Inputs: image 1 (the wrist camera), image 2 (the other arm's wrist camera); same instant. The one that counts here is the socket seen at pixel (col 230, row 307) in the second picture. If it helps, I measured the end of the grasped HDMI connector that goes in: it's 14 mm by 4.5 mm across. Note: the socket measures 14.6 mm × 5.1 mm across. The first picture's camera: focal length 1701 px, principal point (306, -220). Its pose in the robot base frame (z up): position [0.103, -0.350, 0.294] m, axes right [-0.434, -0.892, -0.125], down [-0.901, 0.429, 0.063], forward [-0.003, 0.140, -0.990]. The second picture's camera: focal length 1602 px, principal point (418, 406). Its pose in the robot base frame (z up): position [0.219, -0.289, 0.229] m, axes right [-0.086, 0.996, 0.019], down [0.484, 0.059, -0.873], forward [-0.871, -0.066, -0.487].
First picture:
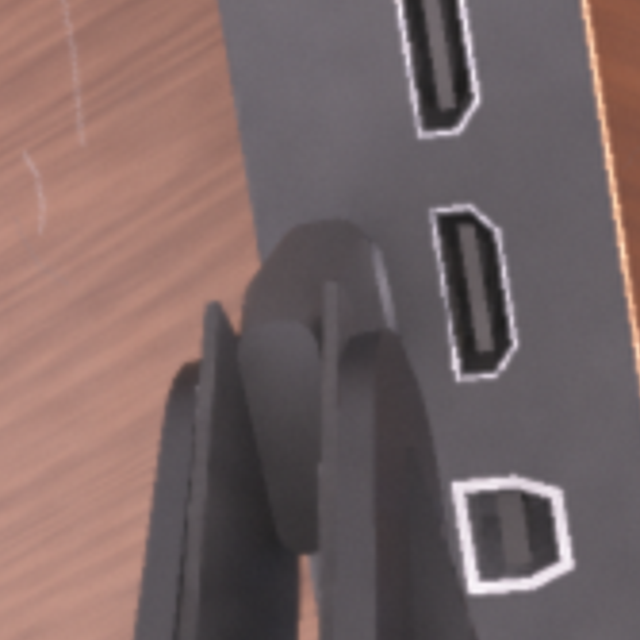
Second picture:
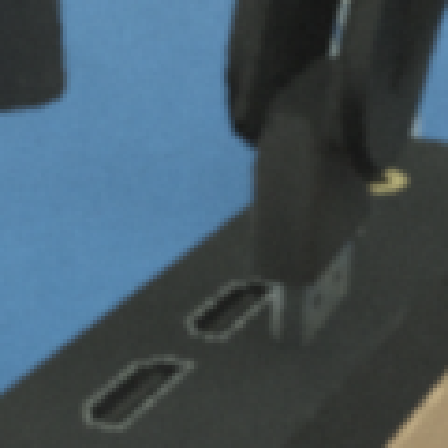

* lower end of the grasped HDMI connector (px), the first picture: (367, 306)
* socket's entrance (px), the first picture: (475, 291)
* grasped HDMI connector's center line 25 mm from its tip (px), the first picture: (303, 424)
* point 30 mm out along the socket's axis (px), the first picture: (464, 448)
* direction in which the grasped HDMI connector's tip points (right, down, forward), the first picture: [0.22, -0.04, 0.97]
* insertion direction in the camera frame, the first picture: [0.13, -0.06, 0.99]
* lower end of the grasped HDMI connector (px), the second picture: (306, 317)
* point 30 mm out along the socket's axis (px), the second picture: (220, 47)
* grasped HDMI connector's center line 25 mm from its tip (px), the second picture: (319, 106)
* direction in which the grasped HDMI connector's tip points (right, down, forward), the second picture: [-0.09, 0.84, 0.54]
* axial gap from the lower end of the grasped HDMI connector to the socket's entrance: 0.6 mm
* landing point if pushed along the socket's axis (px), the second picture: (306, 322)
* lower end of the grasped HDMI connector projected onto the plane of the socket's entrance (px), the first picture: (368, 303)
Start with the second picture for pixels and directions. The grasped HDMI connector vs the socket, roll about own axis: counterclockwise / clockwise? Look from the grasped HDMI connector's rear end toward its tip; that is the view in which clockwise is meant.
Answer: counterclockwise
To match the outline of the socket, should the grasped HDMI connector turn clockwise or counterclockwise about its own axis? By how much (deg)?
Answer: clockwise, 4.1 degrees
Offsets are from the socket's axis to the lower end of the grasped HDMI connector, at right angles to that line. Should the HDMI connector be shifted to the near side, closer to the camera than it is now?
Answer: No
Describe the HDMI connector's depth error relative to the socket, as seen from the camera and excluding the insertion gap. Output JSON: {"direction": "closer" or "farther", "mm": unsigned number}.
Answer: {"direction": "closer", "mm": 4.3}
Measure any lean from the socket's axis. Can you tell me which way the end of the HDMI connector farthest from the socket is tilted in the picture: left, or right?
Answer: Right
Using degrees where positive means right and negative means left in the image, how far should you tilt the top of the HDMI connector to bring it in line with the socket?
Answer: -3.9°
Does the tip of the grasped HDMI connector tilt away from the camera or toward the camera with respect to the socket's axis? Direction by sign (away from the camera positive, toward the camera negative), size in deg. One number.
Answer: 4.1
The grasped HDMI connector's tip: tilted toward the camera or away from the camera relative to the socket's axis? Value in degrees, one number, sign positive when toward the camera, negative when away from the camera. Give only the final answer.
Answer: -4.1
